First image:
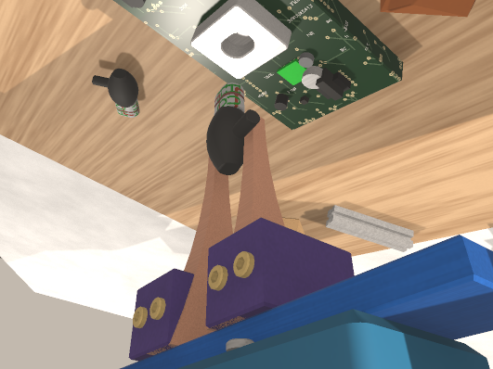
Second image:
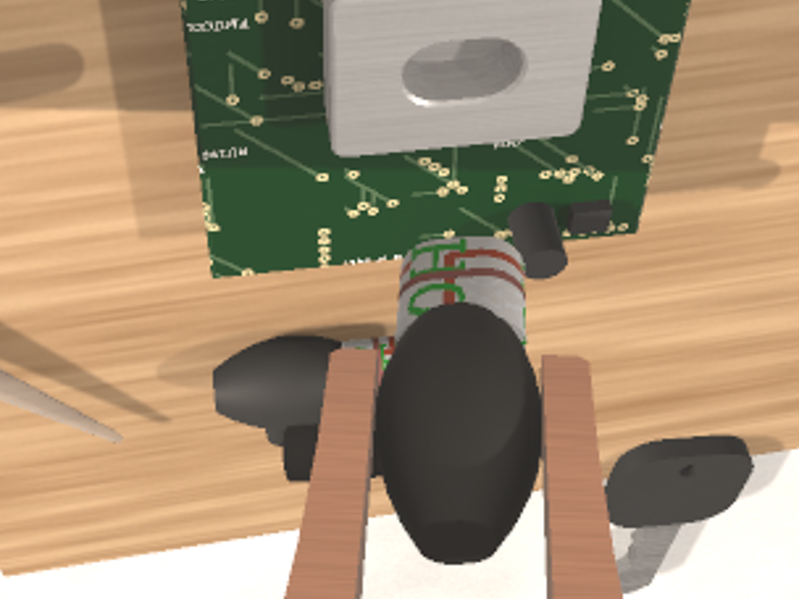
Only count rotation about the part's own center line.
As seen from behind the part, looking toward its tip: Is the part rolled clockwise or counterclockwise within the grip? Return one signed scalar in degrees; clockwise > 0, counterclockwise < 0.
-9
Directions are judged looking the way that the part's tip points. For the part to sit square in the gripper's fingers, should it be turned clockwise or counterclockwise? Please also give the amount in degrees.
clockwise, 9°
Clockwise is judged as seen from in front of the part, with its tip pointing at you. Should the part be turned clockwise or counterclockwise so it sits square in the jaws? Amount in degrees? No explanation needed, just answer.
counterclockwise, 9°
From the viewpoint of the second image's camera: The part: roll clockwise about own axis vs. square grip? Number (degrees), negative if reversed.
-9
